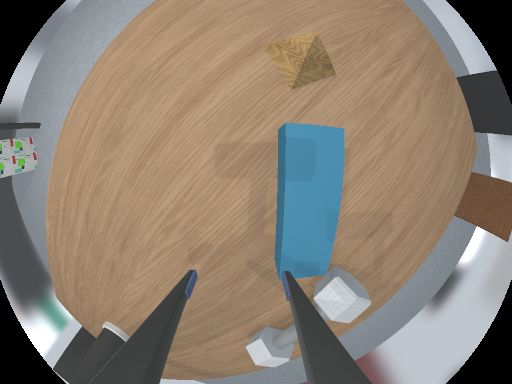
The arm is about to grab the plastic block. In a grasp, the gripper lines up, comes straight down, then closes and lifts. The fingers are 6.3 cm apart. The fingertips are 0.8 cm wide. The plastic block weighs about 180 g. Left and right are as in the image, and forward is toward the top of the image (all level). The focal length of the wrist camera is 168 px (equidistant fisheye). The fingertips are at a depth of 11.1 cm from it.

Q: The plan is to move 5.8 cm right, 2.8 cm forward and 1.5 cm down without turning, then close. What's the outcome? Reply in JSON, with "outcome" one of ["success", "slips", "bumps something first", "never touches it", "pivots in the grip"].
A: {"outcome": "never touches it"}

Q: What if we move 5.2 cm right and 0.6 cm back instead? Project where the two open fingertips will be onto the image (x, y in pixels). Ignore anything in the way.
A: (266, 280) and (342, 271)

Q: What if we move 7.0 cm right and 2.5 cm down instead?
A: (285, 255) and (348, 248)

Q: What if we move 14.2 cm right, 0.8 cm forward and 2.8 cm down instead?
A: (355, 239) and (396, 231)

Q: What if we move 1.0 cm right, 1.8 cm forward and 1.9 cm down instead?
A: (212, 241) and (292, 240)

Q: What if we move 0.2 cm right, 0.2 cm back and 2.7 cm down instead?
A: (207, 256) and (278, 256)
